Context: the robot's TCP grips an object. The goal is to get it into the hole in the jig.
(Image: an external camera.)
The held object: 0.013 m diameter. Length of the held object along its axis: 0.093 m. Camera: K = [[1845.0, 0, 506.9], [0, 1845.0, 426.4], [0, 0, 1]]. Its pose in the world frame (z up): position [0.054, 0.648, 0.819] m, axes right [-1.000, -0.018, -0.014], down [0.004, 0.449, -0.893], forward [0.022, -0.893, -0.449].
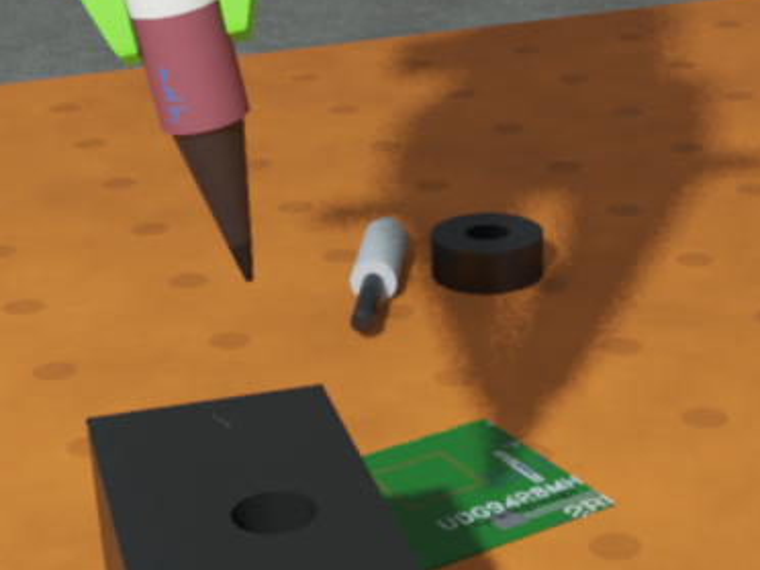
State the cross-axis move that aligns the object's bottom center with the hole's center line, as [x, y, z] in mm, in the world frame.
[-0.7, -1.1, 0.0]
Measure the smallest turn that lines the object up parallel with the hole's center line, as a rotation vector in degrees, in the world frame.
[1, -10, 0]
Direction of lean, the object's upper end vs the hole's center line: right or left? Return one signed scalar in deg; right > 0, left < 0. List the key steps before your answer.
Bottom at (249, 280)
30 mm back along its center line: (198, 89)
If it were straight, that would be at (233, 85)
The difference has a component of 35.9 px left
At about 7.08 px/mm, that's 35.9 / 7.08 = 5.1 mm
Its upper end leans asin(5.1 / 30) = 10° that way, so its bottom points right
So: -10
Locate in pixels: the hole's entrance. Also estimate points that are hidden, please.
(274, 512)
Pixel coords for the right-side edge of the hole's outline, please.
(317, 508)
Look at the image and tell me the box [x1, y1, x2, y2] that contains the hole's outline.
[230, 491, 317, 534]
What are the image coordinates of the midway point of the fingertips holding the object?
(186, 47)
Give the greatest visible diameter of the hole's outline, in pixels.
88 px
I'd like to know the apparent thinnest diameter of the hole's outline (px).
42 px
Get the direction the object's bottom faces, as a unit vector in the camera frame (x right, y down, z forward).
[0.18, 0.87, 0.45]
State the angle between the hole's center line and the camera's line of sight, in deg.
61°
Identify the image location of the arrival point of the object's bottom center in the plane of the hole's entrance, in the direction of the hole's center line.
(269, 515)
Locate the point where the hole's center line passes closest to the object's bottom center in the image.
(255, 277)
